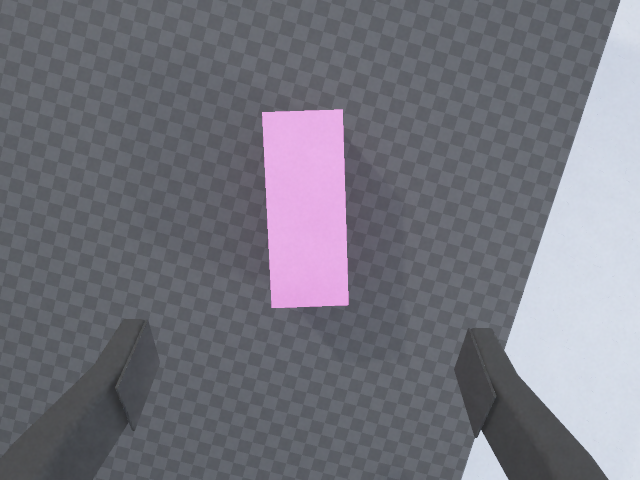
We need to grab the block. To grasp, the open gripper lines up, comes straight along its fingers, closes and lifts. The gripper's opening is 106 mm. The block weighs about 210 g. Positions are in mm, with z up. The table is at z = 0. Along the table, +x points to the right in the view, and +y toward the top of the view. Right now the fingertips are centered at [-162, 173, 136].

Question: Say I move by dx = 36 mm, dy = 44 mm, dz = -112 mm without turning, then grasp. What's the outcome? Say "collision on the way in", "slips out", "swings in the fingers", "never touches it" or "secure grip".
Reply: collision on the way in

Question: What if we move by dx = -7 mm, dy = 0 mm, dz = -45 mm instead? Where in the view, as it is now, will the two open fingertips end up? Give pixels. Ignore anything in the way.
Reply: [174, 308] and [410, 314]

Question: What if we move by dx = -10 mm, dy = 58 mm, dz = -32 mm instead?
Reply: [153, 175] and [414, 184]
